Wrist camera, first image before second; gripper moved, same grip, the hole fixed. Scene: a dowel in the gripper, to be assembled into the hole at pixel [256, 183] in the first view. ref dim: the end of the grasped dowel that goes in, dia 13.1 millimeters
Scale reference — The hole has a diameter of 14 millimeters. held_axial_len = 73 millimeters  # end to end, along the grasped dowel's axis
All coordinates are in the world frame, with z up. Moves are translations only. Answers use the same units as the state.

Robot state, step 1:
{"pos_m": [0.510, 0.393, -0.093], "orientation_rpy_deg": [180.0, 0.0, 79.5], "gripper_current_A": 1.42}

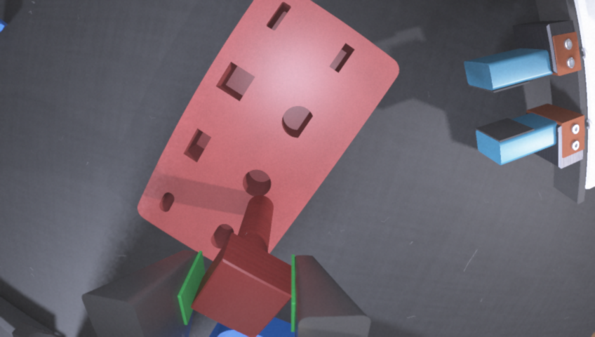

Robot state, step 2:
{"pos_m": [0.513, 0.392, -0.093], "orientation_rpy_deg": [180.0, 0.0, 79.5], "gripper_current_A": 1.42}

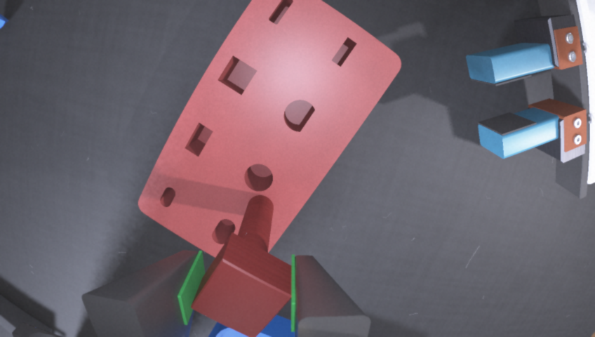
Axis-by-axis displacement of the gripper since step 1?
[0.003, -0.001, 0.000]
